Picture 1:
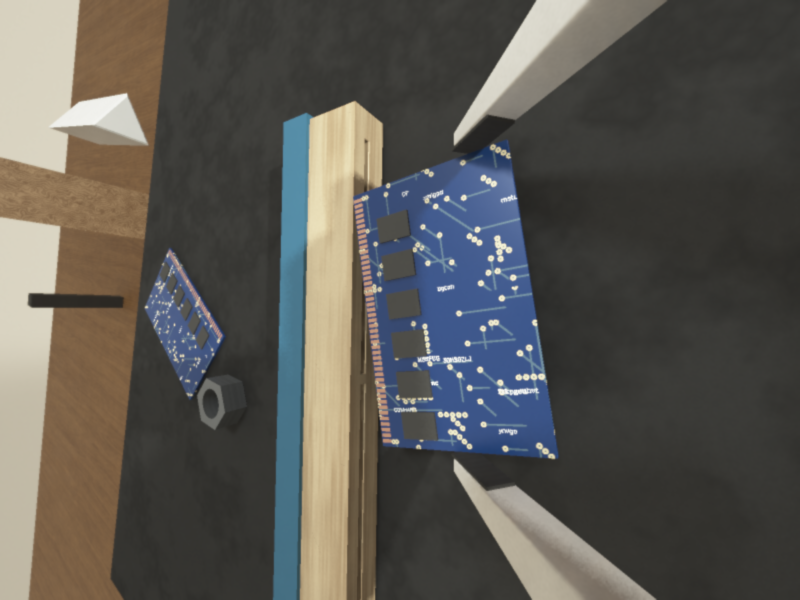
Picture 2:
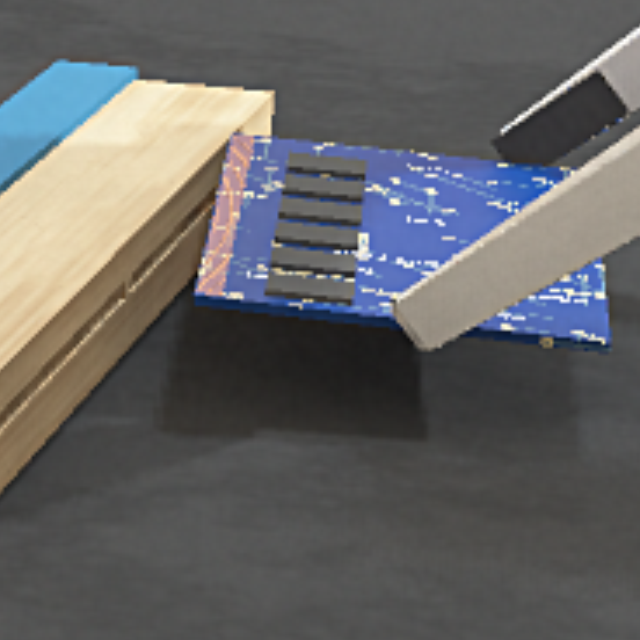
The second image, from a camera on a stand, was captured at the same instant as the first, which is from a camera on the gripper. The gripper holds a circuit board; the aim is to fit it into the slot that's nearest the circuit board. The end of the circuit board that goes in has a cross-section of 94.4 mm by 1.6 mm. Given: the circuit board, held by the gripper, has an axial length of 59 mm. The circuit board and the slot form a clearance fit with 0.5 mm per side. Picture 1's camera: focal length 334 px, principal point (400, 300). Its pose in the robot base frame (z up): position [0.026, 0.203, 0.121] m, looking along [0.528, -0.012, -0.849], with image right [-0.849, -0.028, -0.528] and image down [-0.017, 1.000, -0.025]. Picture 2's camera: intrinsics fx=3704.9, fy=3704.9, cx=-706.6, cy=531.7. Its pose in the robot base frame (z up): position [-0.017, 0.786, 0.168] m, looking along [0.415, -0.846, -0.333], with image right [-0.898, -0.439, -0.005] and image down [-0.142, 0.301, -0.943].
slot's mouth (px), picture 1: (365, 256)
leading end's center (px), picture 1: (368, 317)
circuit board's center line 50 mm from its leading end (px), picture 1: (502, 297)
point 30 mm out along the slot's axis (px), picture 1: (431, 250)
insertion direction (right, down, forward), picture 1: [-0.85, 0.00, 0.53]
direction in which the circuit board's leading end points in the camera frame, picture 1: [-0.87, 0.15, 0.48]
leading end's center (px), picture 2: (213, 213)
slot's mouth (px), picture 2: (198, 212)
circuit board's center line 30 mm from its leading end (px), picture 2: (408, 234)
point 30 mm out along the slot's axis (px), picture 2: (383, 231)
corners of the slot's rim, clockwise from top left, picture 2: (255, 145), (254, 159), (133, 289), (134, 272)
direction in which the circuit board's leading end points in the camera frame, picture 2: [-0.96, -0.13, 0.25]
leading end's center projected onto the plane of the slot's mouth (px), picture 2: (167, 208)
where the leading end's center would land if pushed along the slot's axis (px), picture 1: (353, 317)

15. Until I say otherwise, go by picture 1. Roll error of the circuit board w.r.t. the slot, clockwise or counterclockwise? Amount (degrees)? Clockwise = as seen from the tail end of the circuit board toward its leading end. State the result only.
counterclockwise, 1.5°

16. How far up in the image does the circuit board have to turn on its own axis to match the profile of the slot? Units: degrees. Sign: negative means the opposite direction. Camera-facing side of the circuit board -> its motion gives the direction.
1.5

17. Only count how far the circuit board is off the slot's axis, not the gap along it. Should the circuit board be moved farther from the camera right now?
Yes

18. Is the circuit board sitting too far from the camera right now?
No

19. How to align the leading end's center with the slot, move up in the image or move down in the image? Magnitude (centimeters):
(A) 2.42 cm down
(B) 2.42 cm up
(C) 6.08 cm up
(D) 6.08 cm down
B

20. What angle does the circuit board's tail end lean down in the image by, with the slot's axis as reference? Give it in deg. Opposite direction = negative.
-8.4

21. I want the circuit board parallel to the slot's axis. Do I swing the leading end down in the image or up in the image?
up

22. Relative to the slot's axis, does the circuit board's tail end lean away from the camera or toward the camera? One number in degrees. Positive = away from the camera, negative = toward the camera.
3.4

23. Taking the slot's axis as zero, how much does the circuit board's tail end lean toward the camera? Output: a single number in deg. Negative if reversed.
-3.4

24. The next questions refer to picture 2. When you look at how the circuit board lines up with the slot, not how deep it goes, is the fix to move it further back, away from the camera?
Yes
